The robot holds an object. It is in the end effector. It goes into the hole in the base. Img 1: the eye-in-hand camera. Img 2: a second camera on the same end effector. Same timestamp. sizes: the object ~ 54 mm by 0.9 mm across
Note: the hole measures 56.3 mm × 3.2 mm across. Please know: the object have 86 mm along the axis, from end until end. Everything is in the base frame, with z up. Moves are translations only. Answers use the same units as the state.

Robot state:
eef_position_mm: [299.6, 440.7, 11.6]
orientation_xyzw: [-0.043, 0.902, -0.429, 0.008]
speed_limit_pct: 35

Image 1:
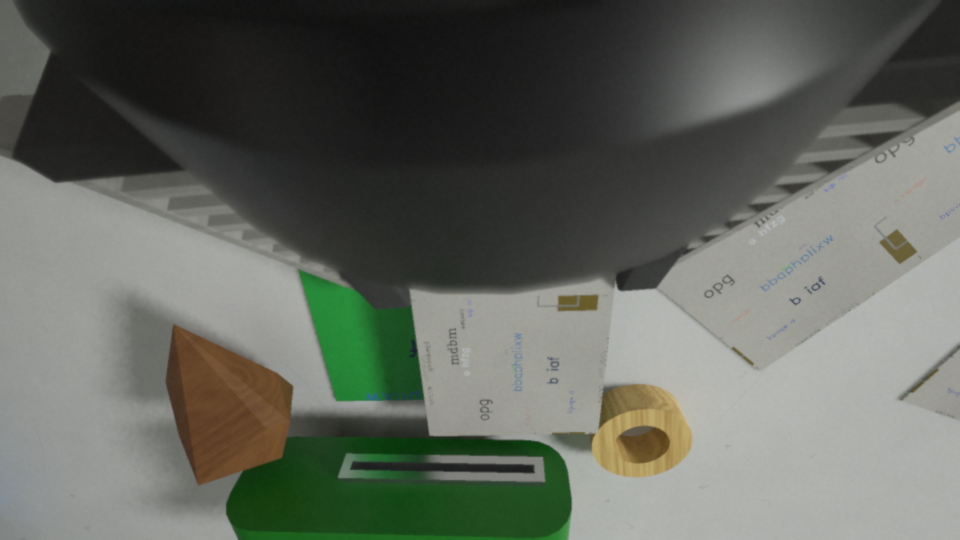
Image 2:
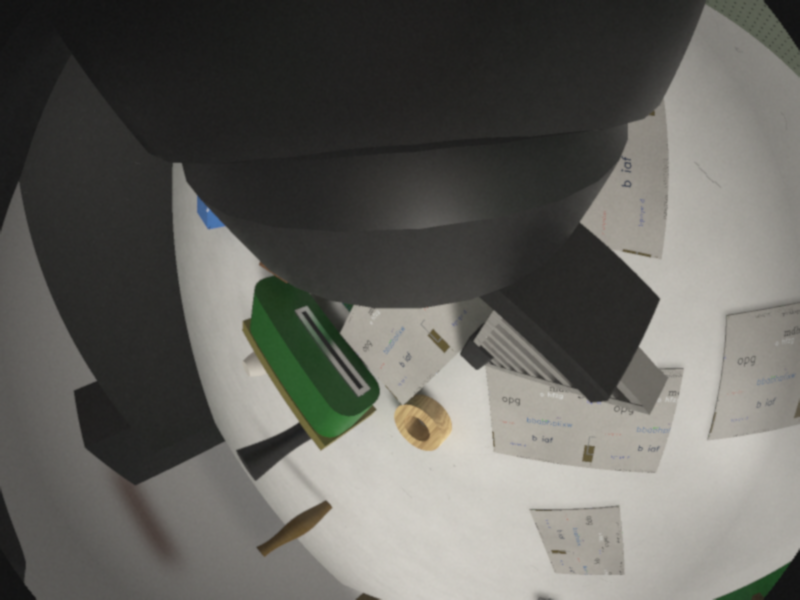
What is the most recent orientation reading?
[-0.043, 0.902, -0.429, 0.008]
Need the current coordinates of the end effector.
[299.6, 440.7, 11.6]
